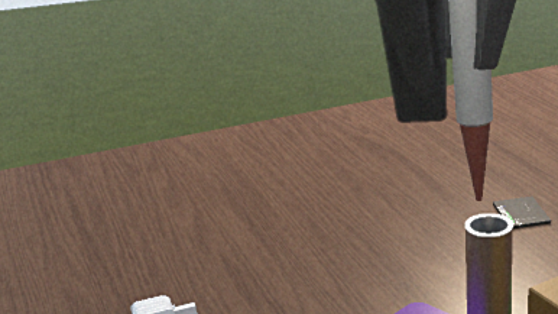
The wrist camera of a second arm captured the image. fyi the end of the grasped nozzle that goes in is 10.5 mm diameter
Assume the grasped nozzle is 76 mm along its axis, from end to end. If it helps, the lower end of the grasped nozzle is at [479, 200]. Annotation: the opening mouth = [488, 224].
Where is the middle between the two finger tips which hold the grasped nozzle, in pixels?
[469, 63]
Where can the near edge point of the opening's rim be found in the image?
[489, 234]
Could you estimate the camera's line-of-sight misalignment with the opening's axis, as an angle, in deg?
62.4°
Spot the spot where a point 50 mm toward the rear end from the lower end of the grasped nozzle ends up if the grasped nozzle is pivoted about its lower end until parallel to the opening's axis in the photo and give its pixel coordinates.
[477, 56]
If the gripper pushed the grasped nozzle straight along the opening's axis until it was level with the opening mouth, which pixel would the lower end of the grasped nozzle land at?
[479, 228]
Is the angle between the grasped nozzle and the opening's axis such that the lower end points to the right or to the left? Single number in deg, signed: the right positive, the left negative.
2.4
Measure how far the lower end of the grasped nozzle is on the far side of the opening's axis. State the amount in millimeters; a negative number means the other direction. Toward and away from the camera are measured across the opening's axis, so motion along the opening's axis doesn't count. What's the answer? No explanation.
-2
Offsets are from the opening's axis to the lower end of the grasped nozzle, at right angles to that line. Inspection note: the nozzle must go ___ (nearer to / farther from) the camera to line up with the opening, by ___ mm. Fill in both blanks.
Farther from, 2 mm
